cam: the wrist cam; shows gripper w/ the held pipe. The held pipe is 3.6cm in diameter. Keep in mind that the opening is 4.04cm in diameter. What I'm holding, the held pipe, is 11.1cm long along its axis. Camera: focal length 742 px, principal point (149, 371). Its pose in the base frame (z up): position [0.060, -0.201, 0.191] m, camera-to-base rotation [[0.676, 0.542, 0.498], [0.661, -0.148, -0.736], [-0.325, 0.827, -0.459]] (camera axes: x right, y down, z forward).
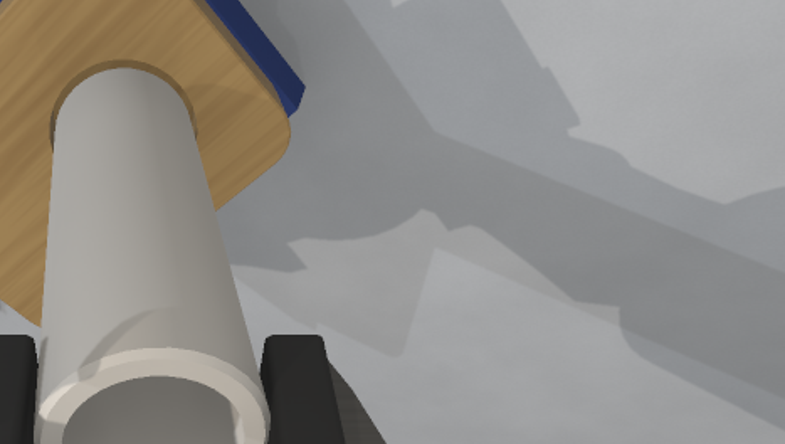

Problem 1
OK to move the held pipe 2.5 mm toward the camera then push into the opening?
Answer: Not yet. That move goes the wrong way. Move the held pipe 2.5 mm away from the camera. Then guide it straight in.
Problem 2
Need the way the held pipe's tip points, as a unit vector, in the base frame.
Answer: [-0.02, -0.50, -0.86]
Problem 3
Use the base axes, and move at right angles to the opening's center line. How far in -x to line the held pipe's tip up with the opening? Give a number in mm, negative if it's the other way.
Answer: -1.8
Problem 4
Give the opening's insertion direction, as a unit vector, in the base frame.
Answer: [0.00, -0.48, -0.88]
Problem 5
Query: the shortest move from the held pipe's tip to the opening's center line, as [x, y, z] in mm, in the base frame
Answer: [1.8, -1.6, 0.9]
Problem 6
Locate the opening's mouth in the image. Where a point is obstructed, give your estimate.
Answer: (123, 135)
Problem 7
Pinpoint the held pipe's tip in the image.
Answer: (123, 138)
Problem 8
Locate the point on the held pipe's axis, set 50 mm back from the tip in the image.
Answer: (133, 236)
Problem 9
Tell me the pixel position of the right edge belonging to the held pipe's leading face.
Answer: (191, 136)
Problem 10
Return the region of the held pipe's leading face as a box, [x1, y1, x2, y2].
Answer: [55, 68, 191, 199]
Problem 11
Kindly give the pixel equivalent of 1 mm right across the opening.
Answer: 3.7
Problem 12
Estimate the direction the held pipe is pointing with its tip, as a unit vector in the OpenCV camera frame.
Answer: [-0.07, -0.65, 0.75]
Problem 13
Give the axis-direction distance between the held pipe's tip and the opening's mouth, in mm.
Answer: 7.6 mm
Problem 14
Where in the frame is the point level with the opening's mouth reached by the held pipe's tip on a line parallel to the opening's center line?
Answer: (123, 126)
